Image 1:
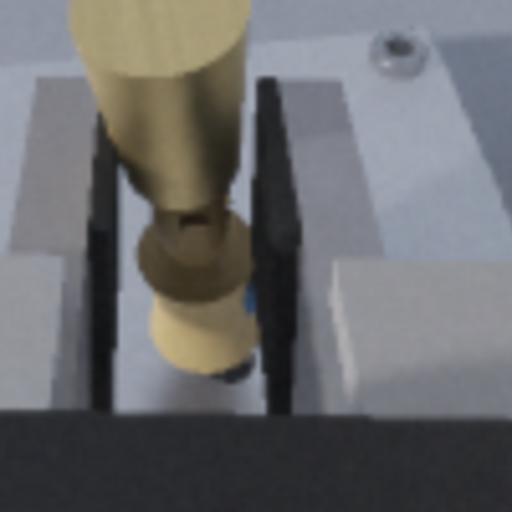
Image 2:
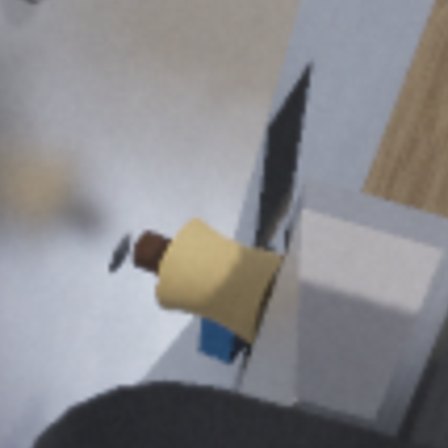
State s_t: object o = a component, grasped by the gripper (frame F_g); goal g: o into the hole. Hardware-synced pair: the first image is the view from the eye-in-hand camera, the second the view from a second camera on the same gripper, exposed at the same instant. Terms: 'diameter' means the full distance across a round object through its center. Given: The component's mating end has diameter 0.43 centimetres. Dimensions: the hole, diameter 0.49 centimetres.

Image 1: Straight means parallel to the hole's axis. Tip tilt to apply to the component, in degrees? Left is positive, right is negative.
+6°
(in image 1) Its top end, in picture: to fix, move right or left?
right
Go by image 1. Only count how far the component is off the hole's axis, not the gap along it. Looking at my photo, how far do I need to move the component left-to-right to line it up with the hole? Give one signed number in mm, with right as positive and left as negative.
+1.8 mm
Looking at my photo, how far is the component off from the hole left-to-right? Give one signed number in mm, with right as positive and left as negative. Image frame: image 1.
-1.8 mm
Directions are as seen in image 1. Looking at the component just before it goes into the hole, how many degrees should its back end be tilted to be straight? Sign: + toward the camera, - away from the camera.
-7°
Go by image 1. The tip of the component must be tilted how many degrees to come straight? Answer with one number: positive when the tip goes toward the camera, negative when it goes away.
+7°
